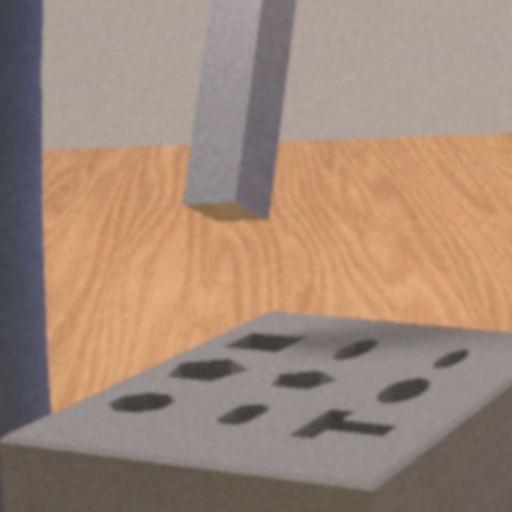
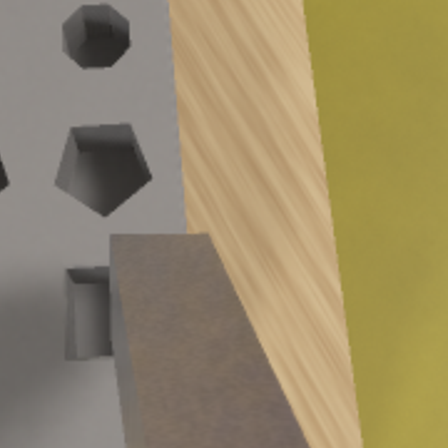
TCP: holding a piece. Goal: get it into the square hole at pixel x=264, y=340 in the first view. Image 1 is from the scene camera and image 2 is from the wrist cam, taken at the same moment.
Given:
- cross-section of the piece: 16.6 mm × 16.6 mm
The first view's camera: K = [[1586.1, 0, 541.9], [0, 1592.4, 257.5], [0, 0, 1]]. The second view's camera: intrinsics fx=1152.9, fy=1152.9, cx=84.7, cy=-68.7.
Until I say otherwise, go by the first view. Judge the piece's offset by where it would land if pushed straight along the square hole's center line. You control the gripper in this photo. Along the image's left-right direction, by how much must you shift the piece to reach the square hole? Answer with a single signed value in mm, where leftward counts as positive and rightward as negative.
-8.5 mm

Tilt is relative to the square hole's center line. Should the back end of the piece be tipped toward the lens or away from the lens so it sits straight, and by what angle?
Toward the lens, 26°

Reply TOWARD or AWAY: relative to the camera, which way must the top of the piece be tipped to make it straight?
TOWARD

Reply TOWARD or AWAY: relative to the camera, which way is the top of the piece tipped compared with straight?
AWAY

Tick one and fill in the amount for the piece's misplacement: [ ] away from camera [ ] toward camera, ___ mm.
Away from camera, 6.0 mm

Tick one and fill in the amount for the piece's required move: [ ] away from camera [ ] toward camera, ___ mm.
Toward camera, 6.0 mm

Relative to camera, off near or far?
Far

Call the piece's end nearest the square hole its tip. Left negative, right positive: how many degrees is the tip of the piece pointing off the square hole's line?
-10°

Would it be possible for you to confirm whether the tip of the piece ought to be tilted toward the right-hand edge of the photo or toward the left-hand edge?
It ought to be tilted toward the right-hand edge.
